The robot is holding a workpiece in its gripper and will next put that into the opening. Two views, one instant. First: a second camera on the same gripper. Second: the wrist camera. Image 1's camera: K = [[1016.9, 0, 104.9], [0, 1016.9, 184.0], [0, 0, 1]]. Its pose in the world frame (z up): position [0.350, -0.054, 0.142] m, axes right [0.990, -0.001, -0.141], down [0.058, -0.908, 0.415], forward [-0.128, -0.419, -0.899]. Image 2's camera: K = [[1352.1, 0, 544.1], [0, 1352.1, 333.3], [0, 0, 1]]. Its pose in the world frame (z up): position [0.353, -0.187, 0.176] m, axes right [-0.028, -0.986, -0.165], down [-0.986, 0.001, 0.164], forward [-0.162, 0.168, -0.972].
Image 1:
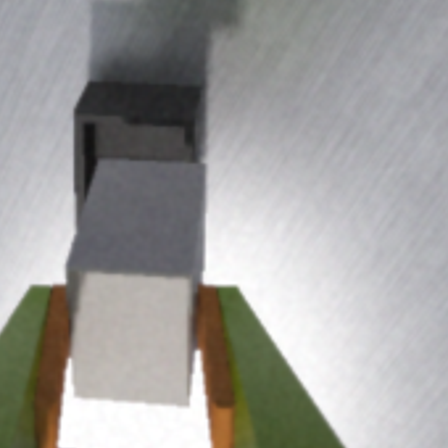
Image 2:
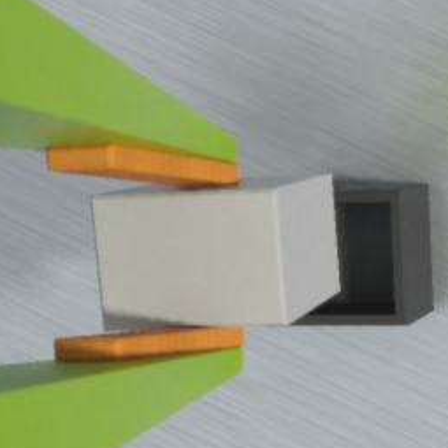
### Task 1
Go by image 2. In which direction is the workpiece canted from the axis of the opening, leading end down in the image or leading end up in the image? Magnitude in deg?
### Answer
Up, 2°
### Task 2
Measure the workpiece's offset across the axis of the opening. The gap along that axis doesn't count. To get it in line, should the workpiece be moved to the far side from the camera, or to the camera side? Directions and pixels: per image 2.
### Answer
To the camera side, 1.0 mm.
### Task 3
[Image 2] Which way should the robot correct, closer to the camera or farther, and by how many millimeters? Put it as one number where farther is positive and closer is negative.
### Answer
-1.0 mm
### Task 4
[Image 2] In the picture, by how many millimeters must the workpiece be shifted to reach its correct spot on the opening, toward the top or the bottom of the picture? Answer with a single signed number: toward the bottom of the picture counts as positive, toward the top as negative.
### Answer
+5.4 mm
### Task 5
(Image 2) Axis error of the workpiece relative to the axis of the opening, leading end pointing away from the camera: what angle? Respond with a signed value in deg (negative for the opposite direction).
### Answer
5
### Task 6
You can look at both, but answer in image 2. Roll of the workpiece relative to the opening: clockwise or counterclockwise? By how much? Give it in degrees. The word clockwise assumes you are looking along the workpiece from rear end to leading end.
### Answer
Counterclockwise, 1°
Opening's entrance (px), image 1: [132, 187]
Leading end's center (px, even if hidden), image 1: [153, 222]
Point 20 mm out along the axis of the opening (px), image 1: [116, 245]
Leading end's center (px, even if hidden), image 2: [257, 235]
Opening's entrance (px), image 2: [319, 259]
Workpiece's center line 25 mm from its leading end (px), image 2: [195, 258]
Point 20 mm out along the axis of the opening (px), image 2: [267, 276]
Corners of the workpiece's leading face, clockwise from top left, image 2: [177, 183], [329, 177], [337, 287], [187, 292]
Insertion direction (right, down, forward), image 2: [0.17, -0.16, 0.97]
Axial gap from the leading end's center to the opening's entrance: 16.7 mm
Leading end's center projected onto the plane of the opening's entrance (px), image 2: [301, 224]
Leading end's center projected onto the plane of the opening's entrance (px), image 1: [164, 175]
